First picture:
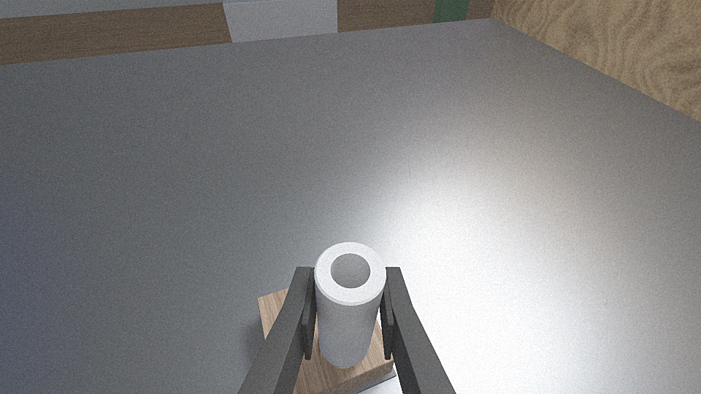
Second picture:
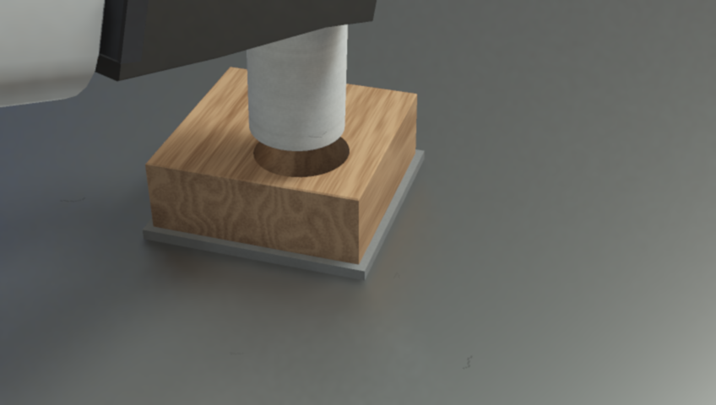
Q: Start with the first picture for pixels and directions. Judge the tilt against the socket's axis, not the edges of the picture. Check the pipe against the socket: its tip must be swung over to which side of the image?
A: Right
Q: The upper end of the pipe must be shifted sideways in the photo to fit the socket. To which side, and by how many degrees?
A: Left, 3°
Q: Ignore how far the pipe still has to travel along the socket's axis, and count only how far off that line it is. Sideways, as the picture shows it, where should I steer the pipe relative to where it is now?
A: Further left
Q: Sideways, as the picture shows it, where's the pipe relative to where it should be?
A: Too far right
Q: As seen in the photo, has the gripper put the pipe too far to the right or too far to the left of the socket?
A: It has put it too far to the right.
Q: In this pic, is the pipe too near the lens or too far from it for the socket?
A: Too near
